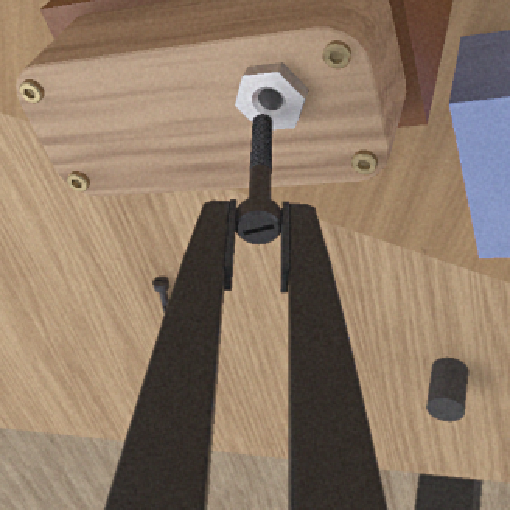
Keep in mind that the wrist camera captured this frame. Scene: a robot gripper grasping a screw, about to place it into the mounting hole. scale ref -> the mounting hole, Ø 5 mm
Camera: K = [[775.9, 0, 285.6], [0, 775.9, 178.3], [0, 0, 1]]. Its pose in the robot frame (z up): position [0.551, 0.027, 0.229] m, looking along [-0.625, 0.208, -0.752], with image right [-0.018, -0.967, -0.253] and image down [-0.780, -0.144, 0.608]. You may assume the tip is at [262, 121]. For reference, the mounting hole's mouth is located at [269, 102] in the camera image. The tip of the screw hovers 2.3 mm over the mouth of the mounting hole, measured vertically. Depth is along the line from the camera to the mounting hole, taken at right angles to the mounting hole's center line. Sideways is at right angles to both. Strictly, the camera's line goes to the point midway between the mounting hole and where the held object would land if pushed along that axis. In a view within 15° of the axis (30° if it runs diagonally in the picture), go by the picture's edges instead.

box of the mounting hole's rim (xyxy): [256, 91, 281, 113]
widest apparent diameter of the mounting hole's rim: 26 px
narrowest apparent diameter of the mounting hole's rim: 21 px
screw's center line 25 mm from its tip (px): [259, 210]
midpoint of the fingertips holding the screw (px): [259, 211]
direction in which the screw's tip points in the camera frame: [0.00, -0.65, 0.76]
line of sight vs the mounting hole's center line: 37°
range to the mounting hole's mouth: 14.9 cm
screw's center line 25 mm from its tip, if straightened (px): [221, 204]
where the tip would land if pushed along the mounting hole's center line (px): [265, 114]
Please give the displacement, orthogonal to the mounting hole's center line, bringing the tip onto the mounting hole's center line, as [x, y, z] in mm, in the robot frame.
[3.0, -0.8, 0.0]
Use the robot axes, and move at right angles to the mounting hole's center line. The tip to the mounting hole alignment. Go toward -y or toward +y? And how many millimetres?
-y, 0.8 mm
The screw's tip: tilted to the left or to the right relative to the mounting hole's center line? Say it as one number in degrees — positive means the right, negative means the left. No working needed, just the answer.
-14
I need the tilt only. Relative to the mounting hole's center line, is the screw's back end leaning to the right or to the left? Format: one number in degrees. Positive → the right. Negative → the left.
+14
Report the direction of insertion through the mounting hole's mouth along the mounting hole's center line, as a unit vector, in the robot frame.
[0.00, 0.00, -1.00]
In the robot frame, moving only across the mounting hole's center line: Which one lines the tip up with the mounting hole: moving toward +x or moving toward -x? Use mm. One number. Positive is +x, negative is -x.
+3.0
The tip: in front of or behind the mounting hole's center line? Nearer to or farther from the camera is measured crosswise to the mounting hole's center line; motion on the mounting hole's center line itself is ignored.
behind
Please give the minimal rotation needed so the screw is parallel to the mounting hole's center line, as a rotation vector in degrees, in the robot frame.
[-15, 2, 0]
